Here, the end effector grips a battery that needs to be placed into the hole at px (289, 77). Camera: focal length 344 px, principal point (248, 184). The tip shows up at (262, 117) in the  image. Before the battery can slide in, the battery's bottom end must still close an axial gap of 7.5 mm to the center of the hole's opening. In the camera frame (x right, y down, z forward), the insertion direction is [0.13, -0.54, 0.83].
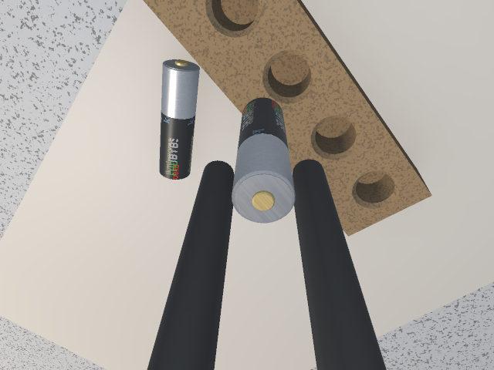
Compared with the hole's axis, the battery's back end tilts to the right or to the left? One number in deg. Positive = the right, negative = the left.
5
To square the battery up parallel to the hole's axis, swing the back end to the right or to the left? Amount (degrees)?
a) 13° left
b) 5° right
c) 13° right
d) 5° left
d
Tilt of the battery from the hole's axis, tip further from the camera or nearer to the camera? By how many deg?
further, 1°
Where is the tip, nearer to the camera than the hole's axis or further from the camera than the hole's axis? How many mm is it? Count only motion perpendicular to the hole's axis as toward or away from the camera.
further, 12.8 mm
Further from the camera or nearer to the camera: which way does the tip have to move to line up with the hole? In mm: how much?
nearer, 12.8 mm
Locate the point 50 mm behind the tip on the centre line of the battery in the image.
(263, 199)
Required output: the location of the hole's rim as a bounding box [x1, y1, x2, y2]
[267, 55, 311, 99]
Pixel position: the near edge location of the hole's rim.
(293, 55)
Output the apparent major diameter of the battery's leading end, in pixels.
41 px
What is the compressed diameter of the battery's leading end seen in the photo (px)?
39 px
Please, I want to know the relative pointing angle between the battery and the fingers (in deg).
0°
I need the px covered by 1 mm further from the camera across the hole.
3.0
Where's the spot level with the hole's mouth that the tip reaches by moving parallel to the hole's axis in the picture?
(264, 109)
